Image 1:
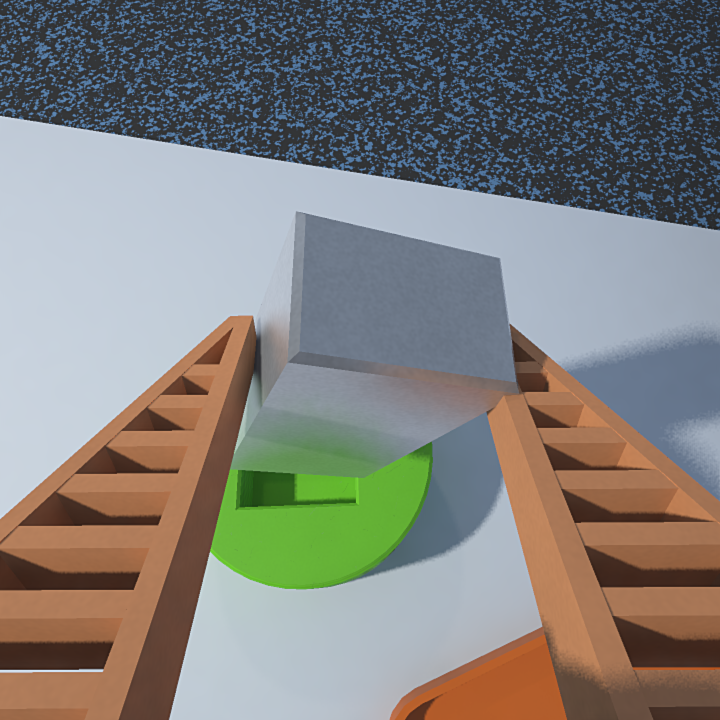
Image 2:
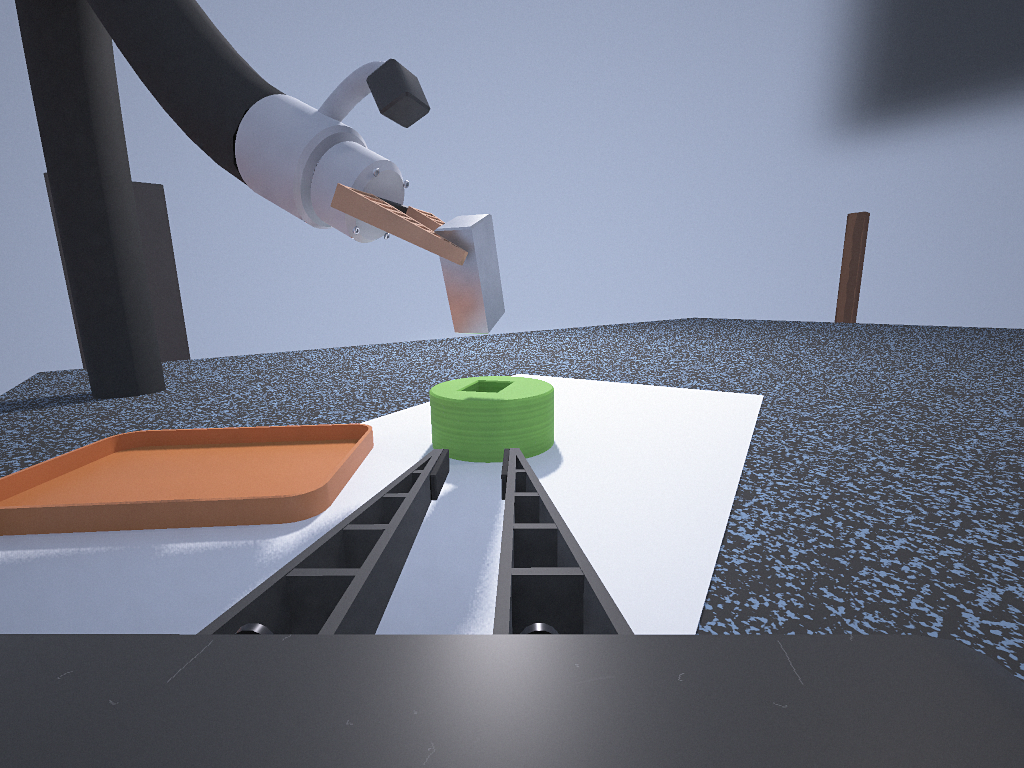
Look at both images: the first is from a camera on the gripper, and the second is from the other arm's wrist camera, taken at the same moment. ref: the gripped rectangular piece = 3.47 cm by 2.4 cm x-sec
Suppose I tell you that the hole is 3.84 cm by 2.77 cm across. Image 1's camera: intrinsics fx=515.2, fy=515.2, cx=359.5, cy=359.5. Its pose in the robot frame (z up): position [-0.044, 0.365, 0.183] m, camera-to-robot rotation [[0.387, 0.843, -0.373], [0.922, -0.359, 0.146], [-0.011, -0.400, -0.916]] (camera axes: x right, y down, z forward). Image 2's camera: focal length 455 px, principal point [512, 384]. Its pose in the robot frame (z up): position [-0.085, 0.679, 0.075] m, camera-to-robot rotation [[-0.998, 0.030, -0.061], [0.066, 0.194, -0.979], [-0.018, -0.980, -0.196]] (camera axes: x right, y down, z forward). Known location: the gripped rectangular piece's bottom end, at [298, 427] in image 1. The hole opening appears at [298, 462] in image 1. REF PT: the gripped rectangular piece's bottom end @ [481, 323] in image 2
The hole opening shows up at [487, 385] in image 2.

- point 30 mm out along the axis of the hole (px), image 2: [485, 344]
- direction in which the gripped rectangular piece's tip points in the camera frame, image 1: [-0.34, 0.39, 0.86]
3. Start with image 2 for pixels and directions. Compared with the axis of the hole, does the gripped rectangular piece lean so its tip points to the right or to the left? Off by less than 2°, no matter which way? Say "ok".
right
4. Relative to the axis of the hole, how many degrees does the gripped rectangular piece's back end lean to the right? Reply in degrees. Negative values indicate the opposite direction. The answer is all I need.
-7
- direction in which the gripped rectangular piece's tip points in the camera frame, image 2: [0.12, 0.85, 0.51]
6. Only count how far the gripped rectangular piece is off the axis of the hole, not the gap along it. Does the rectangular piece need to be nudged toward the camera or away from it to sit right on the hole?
Away from it
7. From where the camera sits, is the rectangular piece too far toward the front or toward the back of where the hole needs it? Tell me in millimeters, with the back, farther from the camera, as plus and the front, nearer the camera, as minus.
-5 mm
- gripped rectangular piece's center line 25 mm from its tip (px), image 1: [326, 396]
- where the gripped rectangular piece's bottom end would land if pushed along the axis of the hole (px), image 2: [483, 387]
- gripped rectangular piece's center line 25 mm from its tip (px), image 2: [475, 288]
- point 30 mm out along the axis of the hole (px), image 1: [285, 439]
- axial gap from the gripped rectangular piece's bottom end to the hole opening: 45 mm
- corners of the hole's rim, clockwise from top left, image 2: [458, 390], [478, 380], [513, 381], [496, 392]
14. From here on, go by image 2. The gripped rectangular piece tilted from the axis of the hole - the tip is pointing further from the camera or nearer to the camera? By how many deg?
19° further
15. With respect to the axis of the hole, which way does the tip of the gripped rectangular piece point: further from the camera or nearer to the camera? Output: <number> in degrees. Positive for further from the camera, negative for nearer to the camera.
+19
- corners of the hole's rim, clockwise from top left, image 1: [243, 425], [353, 421], [356, 502], [238, 507]
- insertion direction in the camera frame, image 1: [0.01, 0.40, 0.92]
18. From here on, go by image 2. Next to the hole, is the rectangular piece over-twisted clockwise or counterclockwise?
clockwise
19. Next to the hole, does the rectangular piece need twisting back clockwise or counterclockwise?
counterclockwise
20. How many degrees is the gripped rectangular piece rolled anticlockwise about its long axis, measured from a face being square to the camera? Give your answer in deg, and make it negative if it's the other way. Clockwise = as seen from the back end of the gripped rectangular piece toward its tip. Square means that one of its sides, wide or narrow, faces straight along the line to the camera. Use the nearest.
-25
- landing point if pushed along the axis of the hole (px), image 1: [314, 464]
